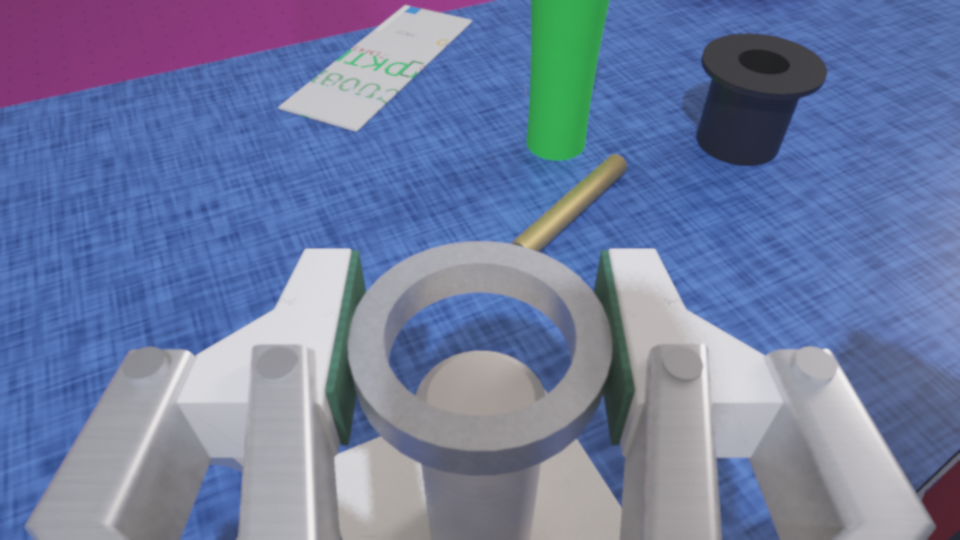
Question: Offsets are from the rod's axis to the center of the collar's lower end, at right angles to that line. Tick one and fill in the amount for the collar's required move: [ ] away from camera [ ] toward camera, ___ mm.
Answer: Toward camera, 2 mm

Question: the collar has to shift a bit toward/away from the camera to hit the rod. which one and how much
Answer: toward, 2 mm

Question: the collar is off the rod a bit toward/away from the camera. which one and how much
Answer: away, 2 mm
